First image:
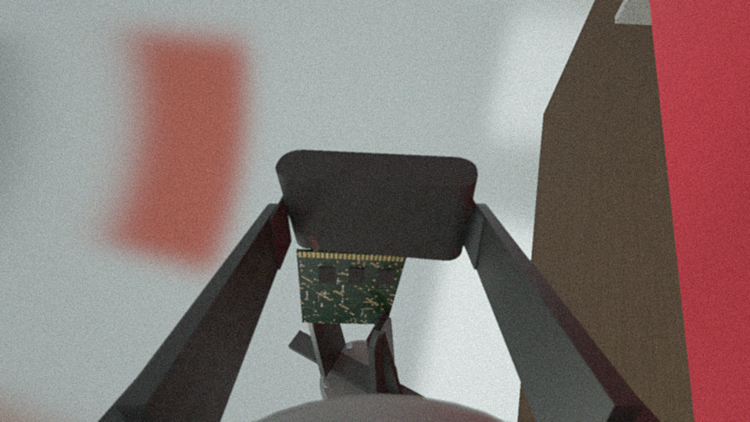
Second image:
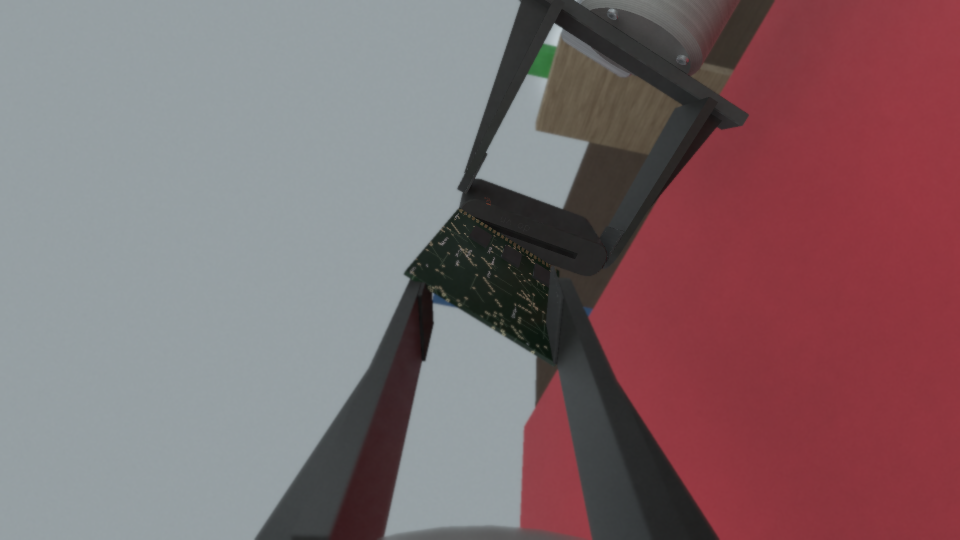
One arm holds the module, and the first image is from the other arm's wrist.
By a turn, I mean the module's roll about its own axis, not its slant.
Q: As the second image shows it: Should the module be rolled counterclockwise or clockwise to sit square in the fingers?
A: Counterclockwise

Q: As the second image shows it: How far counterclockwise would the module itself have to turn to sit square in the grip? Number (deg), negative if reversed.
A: 30

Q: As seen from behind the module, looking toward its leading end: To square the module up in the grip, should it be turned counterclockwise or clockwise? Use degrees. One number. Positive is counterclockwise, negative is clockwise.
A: 30

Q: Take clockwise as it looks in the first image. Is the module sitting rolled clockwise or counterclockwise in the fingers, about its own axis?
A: Counterclockwise
